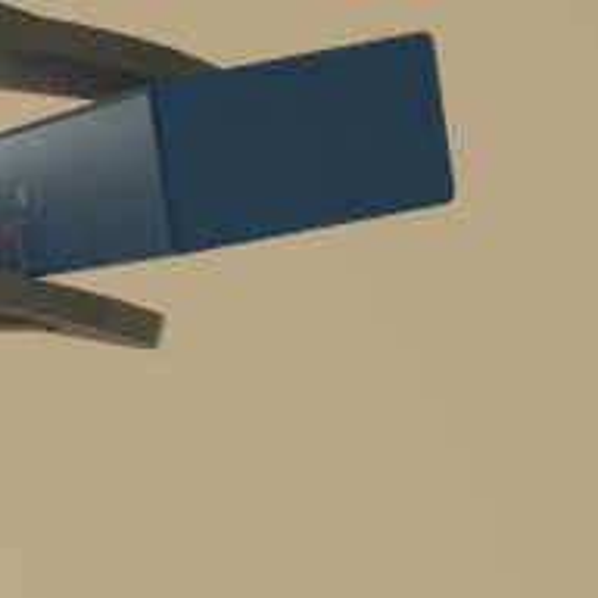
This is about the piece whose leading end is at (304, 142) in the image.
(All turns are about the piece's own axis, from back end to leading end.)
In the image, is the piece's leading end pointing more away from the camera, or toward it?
Toward
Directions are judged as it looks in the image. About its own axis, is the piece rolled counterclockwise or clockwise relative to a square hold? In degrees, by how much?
23.8 deg counterclockwise
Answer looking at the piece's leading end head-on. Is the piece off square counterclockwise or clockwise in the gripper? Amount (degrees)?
23.8 deg counterclockwise
